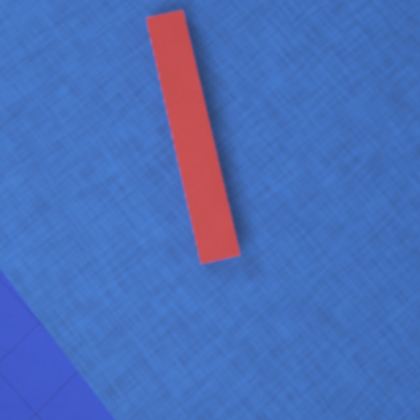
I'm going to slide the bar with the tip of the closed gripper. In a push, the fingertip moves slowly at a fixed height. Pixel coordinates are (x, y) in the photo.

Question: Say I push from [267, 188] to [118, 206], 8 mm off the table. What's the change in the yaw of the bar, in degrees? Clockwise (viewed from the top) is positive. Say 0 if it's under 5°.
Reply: 46
